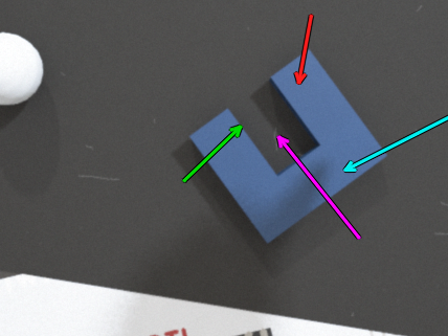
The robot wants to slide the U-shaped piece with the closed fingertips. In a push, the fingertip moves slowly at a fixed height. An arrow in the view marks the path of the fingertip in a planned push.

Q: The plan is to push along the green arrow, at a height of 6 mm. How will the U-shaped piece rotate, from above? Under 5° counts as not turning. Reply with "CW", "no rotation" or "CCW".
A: CW
